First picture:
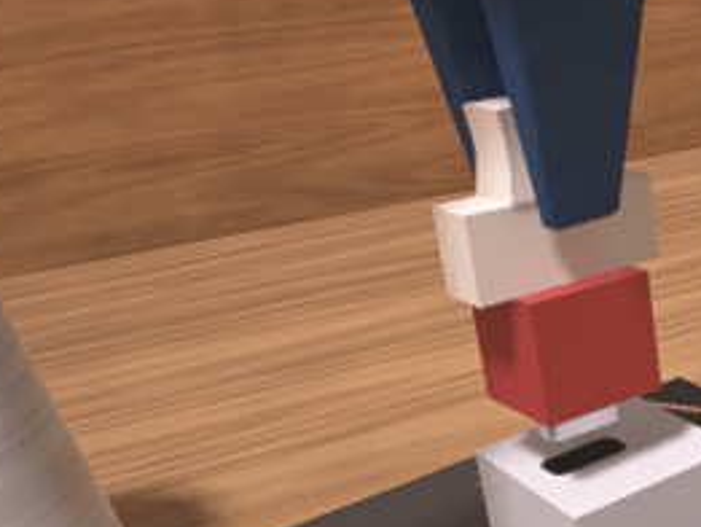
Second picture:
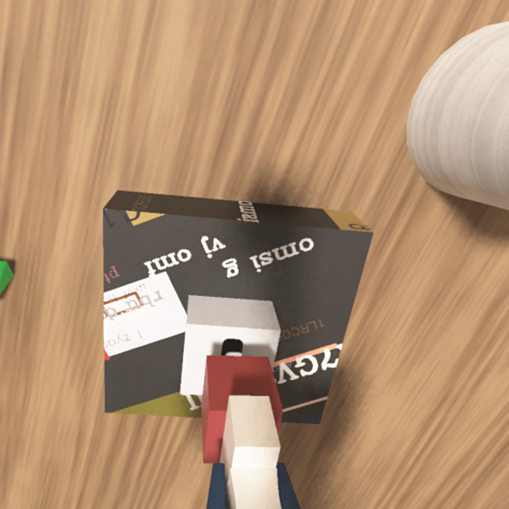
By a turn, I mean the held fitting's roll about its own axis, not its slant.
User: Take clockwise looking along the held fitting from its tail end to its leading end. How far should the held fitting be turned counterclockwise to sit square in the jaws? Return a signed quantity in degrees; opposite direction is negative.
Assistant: 5.6
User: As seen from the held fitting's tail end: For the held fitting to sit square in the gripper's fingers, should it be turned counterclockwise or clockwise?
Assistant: Counterclockwise
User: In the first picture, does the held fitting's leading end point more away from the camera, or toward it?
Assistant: Away
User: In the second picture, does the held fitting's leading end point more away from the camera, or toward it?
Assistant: Away
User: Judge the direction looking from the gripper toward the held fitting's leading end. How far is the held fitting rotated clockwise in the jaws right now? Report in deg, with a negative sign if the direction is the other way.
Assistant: 5.6
